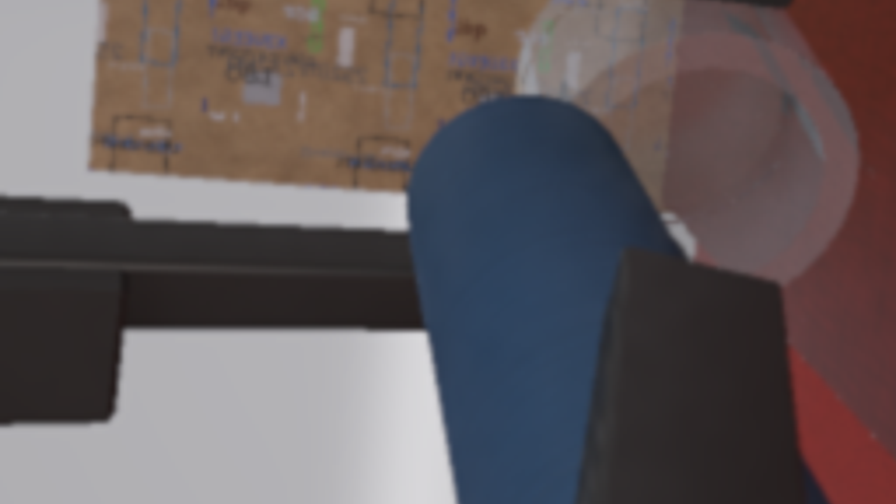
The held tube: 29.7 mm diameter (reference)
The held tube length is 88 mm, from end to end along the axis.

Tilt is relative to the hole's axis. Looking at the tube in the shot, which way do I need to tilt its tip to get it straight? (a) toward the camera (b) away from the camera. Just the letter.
a

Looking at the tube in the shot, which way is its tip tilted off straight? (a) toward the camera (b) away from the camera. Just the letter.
b

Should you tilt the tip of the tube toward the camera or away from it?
toward

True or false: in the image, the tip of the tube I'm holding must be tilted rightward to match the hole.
True

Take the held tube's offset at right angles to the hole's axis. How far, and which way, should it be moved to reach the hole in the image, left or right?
23.9 mm right

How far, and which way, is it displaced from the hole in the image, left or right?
23.9 mm left

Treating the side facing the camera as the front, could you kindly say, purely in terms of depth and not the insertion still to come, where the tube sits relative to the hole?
In front of it
